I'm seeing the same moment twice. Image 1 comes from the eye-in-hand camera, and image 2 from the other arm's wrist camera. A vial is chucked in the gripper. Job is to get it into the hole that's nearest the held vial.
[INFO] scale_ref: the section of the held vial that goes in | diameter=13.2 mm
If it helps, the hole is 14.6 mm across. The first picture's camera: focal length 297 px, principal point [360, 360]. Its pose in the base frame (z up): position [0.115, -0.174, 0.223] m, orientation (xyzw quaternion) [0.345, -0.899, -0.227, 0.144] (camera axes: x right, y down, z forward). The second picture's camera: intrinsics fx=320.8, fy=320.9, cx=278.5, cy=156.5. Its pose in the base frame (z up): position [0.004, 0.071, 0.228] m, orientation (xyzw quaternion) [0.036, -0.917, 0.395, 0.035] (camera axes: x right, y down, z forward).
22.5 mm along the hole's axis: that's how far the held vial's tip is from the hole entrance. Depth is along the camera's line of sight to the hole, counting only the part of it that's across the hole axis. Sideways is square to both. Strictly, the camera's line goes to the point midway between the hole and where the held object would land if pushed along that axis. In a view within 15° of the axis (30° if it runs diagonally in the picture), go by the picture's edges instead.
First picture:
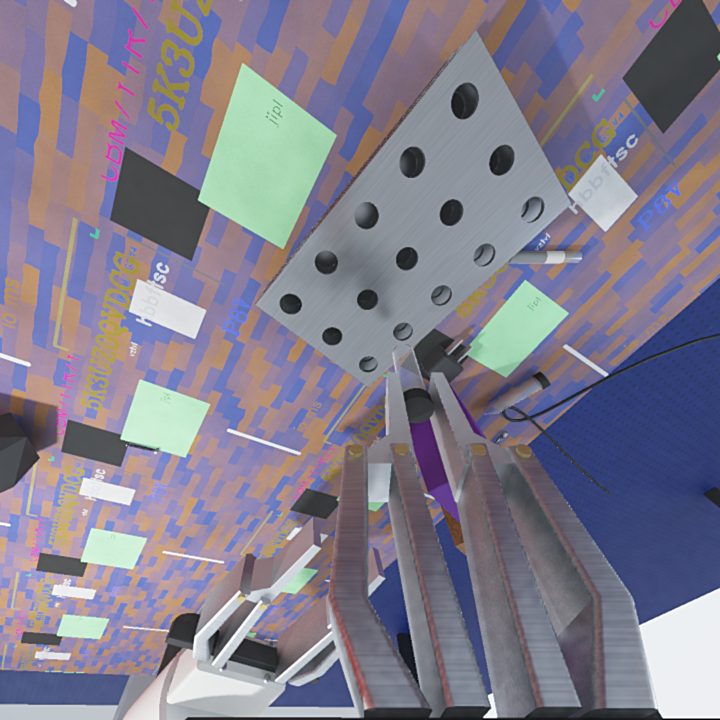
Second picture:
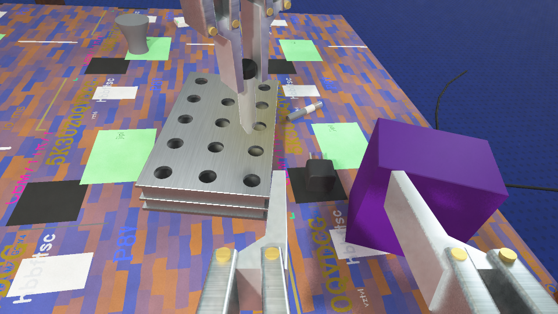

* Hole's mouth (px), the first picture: [403, 331]
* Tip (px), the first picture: [400, 344]
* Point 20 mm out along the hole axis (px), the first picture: [409, 344]
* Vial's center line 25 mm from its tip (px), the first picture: [405, 364]
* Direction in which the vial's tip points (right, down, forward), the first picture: [0.00, -0.52, 0.85]
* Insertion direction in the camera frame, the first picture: [-0.10, -0.51, 0.86]
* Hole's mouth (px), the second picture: [255, 150]
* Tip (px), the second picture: [249, 132]
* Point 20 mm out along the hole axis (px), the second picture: [256, 133]
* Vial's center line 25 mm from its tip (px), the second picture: [247, 109]
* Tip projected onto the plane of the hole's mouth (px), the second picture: [248, 152]
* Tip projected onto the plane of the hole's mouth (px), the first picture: [393, 329]

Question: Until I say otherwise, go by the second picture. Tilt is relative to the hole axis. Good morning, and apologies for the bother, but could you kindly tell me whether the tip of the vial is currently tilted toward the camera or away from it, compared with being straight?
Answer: Away

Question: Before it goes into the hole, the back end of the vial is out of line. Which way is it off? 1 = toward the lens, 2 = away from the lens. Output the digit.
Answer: 1

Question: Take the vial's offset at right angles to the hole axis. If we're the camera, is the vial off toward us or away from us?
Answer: toward us

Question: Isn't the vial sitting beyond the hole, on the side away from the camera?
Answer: No

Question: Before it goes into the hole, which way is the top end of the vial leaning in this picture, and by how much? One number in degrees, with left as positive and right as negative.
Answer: 4.2°

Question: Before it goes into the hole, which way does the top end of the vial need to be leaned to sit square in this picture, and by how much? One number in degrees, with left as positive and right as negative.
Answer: -4.2°

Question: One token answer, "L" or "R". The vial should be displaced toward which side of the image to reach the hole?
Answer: R
